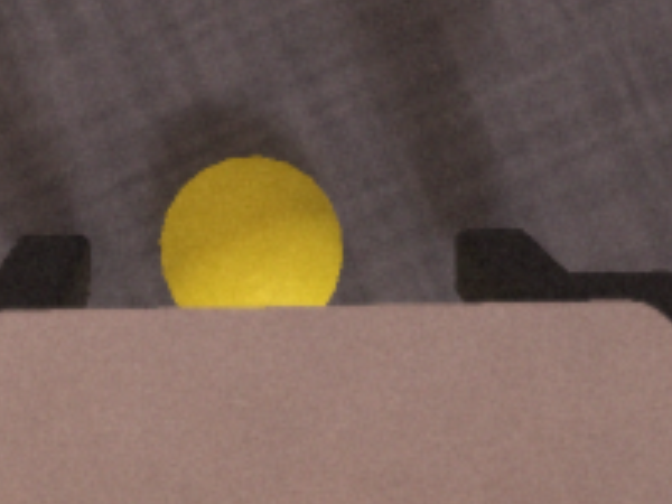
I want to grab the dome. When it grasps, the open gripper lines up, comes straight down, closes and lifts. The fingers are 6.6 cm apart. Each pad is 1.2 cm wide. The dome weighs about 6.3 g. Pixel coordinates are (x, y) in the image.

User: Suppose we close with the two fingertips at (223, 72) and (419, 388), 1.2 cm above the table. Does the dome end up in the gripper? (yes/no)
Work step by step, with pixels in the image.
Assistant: Way in: clear.
The fingers overlap it by 0.3 cm from their tips.
They meet a corner or a slope.
That's too steep for friction to hold.
Answer: no
